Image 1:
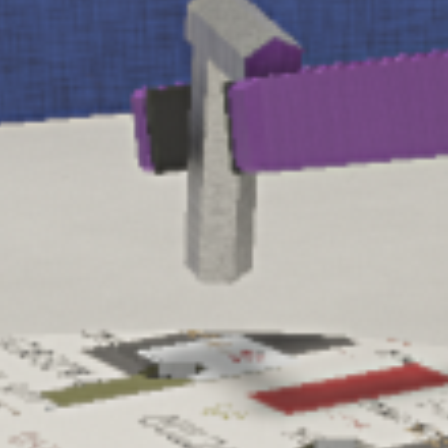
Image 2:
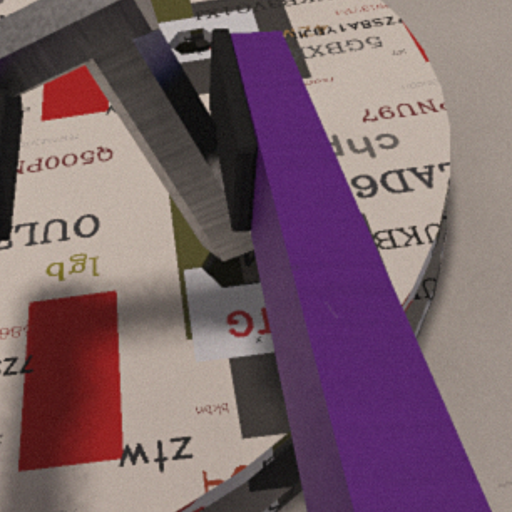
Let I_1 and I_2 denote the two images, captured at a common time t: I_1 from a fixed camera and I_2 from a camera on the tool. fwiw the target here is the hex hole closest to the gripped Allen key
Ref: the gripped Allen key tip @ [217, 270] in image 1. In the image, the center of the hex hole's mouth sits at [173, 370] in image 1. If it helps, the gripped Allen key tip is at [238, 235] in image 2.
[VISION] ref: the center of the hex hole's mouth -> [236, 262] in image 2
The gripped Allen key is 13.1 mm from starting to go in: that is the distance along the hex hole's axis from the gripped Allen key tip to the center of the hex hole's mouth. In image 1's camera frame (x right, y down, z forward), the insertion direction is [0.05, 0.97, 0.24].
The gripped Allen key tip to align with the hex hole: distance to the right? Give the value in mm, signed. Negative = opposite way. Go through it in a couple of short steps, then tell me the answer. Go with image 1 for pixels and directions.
Tip at [217, 270], hex hole at [173, 370]
Gap along the axis ≈ 13.1 mm
Pushed straight in, it lands at [223, 361]
Its miss has a component of 50.8 px to the right
Scale that way ≈ 7.14 px/mm
Offset = 50.8 / 7.14 = 7.1 mm
Final answer: -7.1

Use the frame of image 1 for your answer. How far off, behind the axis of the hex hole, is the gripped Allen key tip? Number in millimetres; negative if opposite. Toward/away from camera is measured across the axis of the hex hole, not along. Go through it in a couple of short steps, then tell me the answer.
Image 1: tip at [217, 270], hex hole at [173, 370]
Image 2: tip at [238, 235], hex hole at [236, 262]
Let g be the gap along the axis, d the offset away from image 1's camera, and s the offset to the right in image 1
s ≈ 7.1 mm
In image 1 it looks 13.5 mm out along the axis: 0.97 g + 0.25 d = 13.5
In image 2 it looks 0.6 mm across the axis (right is positive): 0.93 d - 0.36 s = 0.6
Solving: g = 13.0 mm, d = 3.4 mm
Final answer: +3.4

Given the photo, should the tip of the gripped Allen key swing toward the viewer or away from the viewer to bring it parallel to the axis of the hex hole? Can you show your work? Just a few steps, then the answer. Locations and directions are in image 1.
If it were straight, the gripped Allen key would be seen about 78° from end-on
It's seen about 60° from end-on
Its top leans 78 - 60 = 18° toward the viewer, so its tip points away from the viewer
Final answer: Toward

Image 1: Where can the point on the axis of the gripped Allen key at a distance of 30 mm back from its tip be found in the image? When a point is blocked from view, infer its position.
[227, 74]

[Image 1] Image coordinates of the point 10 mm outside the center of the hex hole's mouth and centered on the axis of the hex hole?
[168, 300]

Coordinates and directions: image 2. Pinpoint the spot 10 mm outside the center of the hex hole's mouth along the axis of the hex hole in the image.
[230, 211]

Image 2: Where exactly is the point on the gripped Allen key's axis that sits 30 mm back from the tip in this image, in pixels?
[129, 58]

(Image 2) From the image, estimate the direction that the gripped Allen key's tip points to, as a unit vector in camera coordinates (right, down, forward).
[0.48, 0.74, 0.48]

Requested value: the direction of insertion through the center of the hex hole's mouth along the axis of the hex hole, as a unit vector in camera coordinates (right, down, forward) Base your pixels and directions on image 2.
[0.17, 0.80, 0.57]

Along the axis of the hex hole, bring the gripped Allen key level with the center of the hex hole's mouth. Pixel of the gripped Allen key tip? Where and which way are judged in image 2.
[246, 303]

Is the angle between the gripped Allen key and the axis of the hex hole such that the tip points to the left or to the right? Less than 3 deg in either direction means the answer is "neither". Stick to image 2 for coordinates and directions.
Right

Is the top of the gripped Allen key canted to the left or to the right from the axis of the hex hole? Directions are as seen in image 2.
Left
